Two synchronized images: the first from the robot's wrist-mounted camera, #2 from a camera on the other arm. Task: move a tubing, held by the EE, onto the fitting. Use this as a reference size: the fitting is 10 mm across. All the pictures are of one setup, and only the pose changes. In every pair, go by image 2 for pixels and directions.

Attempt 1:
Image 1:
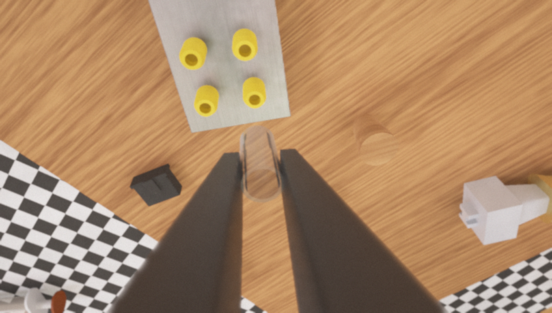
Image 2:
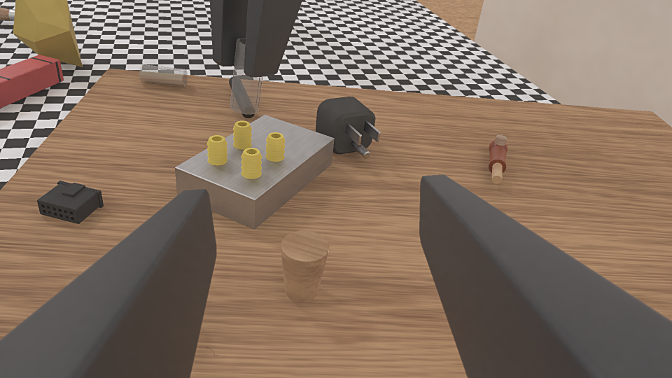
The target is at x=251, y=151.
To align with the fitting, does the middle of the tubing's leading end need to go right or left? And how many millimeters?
right, 3.7 mm
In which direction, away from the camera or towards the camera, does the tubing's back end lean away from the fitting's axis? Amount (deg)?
away, 4.3 degrees
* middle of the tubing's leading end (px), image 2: x=244, y=109

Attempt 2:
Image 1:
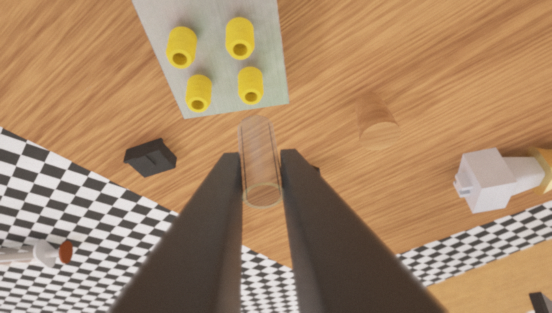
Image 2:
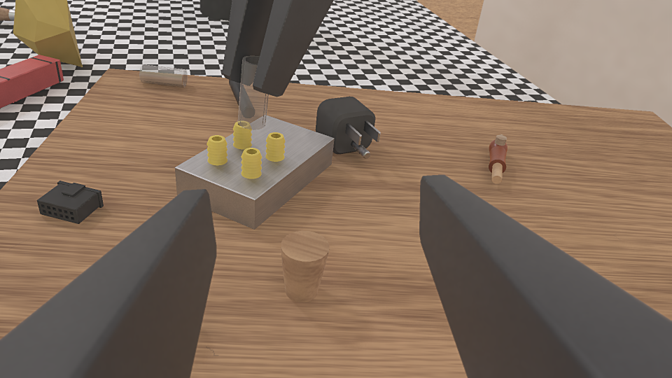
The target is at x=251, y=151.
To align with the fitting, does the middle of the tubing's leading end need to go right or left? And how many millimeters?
right, 0.2 mm
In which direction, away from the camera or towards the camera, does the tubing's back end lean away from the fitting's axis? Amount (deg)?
away, 0.7 degrees
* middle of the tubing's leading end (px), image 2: x=251, y=123

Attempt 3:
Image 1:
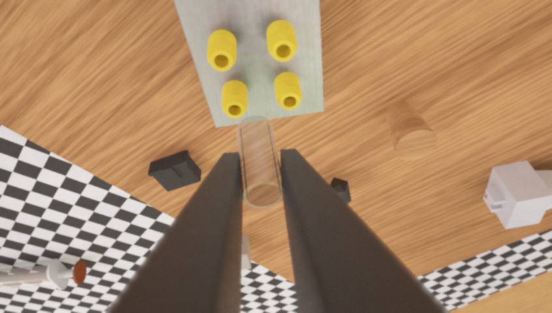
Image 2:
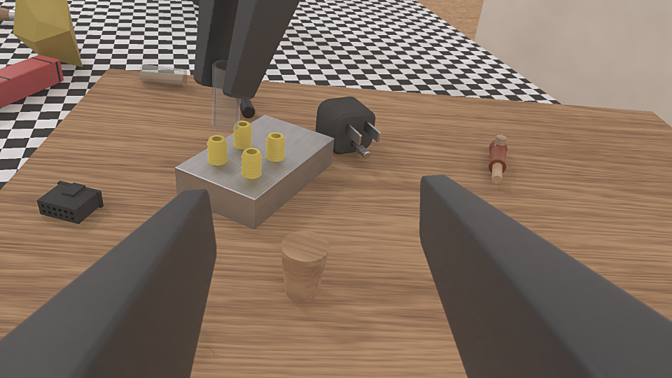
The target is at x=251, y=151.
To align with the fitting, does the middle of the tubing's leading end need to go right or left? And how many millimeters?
right, 12.3 mm
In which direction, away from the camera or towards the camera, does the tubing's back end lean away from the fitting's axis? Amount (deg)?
towards, 2.4 degrees
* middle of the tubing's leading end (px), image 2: x=225, y=125
